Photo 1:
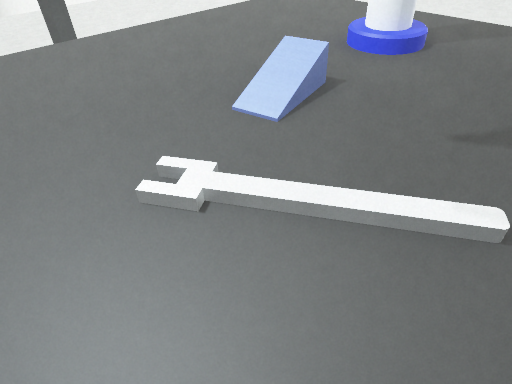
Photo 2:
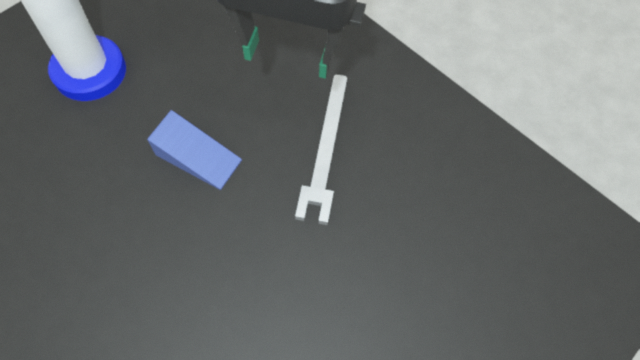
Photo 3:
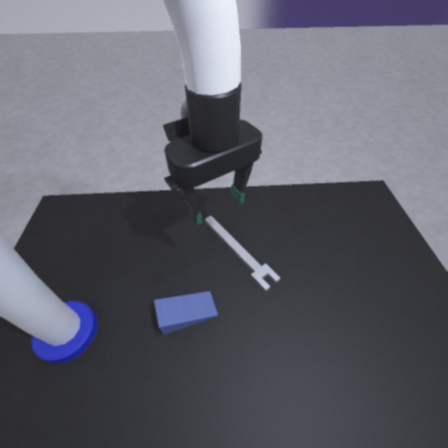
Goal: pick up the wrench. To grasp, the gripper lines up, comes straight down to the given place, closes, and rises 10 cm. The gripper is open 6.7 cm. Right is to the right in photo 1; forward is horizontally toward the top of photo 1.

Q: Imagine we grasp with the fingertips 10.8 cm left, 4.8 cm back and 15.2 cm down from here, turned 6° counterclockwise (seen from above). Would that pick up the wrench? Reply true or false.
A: false
